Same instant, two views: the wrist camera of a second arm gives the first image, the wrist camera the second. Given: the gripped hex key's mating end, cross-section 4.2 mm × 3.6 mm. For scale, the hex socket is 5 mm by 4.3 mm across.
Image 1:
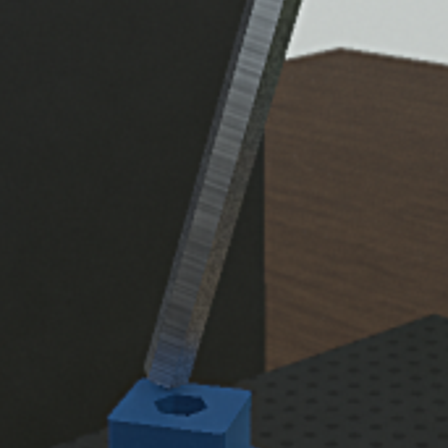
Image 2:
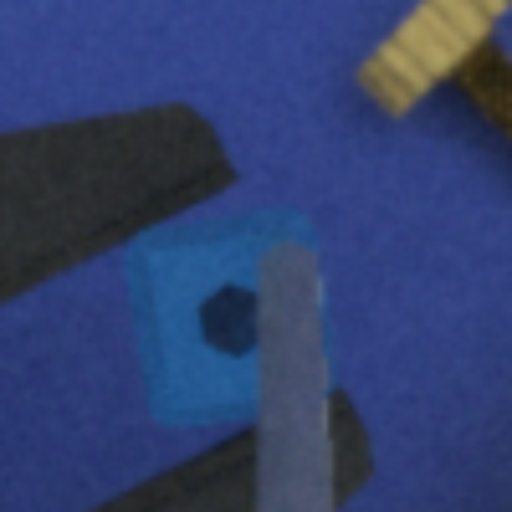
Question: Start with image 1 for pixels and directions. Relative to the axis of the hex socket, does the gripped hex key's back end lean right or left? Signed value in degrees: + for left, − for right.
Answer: -14
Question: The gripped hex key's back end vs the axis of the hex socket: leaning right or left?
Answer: right
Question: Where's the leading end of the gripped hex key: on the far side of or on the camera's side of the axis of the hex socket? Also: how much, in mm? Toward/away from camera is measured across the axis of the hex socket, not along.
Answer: far side, 5 mm
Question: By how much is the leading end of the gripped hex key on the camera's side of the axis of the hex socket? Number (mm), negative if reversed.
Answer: -5
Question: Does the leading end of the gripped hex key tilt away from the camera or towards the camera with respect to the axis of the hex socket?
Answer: away
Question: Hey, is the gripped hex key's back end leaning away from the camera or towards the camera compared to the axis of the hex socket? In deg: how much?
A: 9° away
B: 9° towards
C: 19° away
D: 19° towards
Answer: B
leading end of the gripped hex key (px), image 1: (164, 377)
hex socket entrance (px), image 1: (180, 404)
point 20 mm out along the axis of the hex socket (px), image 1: (182, 178)
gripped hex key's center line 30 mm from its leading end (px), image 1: (256, 61)
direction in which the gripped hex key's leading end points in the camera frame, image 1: [-0.21, 0.79, 0.58]
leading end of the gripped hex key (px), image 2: (289, 269)
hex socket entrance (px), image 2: (233, 320)
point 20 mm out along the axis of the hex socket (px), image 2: (245, 329)
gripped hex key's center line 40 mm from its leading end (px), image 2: (296, 495)
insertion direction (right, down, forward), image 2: [-0.02, -0.11, 0.99]
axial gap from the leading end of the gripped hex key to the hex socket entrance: 1 mm
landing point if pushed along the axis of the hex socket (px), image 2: (288, 269)
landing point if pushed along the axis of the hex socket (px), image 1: (164, 384)
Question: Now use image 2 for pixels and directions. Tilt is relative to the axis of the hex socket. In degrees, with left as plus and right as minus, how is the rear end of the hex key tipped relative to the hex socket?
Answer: +2°
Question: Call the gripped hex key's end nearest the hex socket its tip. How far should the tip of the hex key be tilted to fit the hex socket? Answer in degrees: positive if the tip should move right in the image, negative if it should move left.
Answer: -2°
